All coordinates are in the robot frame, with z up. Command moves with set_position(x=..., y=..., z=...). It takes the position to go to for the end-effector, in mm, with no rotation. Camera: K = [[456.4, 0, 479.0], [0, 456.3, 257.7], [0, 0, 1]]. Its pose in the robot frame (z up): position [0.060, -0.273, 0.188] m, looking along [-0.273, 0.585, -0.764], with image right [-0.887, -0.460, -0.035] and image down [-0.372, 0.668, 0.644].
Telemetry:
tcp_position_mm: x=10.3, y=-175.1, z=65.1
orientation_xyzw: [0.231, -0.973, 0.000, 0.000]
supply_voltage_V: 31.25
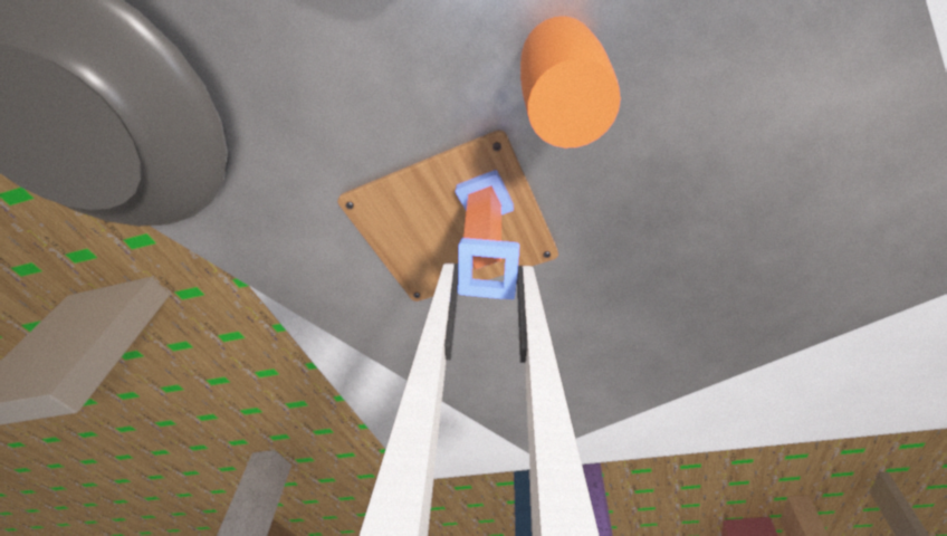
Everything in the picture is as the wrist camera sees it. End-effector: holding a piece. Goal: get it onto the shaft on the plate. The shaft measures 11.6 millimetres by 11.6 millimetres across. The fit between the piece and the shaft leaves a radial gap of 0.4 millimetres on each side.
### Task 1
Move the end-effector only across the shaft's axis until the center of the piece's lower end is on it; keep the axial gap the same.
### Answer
set_position(x=9.8, y=-167.8, z=65.1)
